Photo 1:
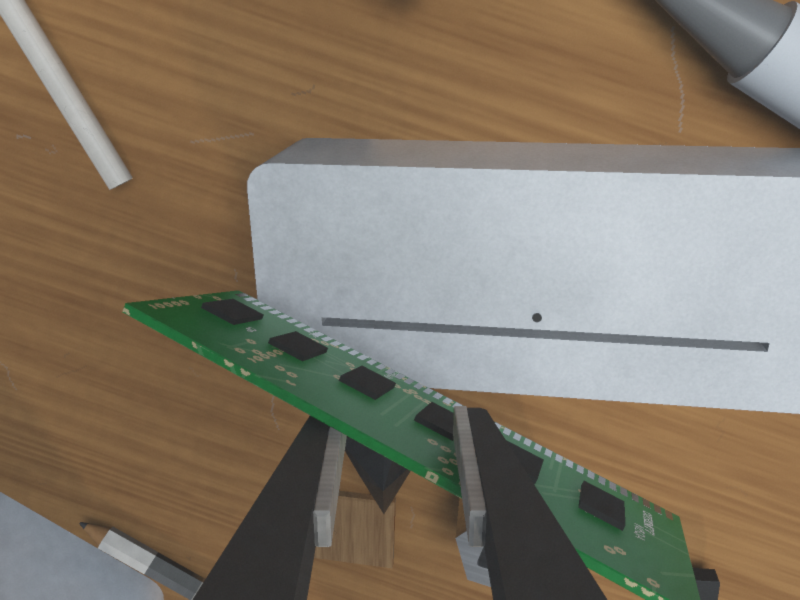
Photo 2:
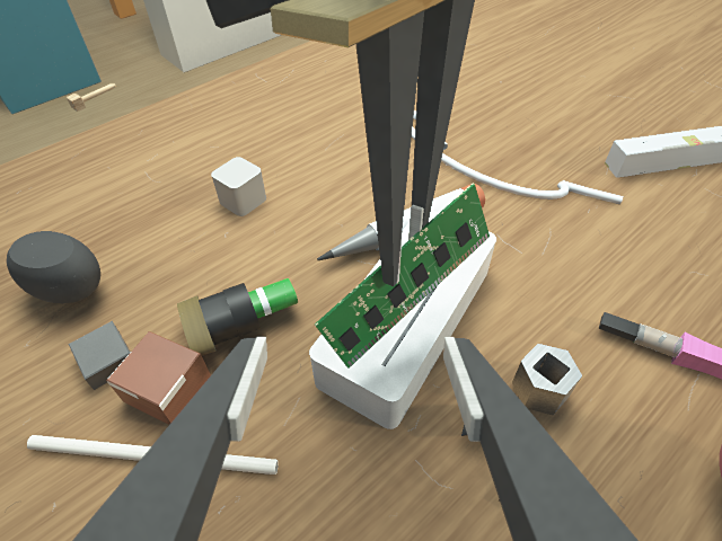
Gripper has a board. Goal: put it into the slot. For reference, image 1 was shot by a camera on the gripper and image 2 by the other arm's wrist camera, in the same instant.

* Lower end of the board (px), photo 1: [438, 397]
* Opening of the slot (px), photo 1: [535, 333]
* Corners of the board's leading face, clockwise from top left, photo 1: [248, 294], [666, 509], [662, 517], [245, 302]
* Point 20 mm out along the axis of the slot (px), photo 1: [539, 381]
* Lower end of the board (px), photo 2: [421, 299]
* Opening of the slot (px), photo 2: [427, 298]
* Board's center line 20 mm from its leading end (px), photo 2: [408, 272]
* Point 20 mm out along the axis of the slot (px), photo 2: [431, 273]
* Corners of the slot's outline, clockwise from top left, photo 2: [461, 243], [464, 245], [387, 363], [383, 361]
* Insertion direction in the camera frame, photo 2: [0.02, 0.67, 0.75]
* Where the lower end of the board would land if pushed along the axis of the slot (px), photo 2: [417, 326]
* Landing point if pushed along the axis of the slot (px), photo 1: [448, 344]
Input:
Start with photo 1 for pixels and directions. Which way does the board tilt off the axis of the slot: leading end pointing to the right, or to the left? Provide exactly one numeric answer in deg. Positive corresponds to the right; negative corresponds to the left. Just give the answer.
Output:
9
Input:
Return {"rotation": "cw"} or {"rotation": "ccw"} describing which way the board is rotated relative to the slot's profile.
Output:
{"rotation": "cw"}
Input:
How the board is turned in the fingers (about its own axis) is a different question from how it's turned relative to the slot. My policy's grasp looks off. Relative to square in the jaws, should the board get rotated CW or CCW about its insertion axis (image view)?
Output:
CCW
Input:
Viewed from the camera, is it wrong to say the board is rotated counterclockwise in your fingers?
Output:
Yes
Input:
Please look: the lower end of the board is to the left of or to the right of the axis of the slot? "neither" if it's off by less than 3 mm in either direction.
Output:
Left
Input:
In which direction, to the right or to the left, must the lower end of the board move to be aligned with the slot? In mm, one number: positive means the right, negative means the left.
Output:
18.3
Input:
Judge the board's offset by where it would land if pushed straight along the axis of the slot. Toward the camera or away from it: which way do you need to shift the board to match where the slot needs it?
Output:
Toward
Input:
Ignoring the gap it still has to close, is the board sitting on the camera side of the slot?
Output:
No
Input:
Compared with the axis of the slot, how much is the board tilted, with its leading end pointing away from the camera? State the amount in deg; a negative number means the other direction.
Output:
18
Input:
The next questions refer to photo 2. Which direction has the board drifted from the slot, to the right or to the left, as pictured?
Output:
It has drifted to the left.
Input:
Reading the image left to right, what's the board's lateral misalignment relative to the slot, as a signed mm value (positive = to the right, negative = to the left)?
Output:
-3.0 mm
